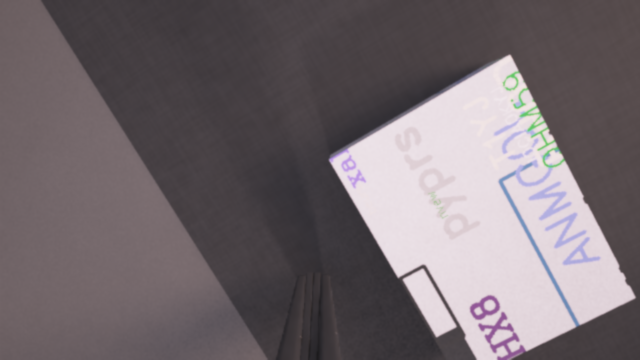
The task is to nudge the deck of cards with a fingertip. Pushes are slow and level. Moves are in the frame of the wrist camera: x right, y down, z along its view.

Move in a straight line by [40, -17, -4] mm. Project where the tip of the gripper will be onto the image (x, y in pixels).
[431, 239]

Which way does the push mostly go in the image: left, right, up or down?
right

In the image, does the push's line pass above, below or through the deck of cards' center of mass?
Through it

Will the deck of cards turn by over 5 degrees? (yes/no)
no
